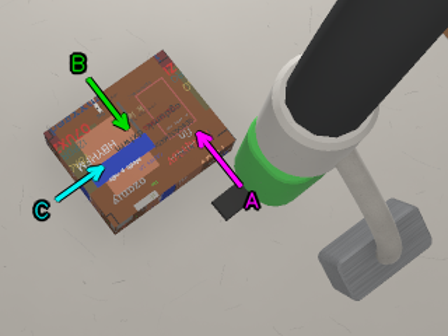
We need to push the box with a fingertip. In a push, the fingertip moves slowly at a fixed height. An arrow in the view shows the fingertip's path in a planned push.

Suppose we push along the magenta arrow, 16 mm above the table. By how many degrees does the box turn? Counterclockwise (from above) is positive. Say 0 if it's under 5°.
16
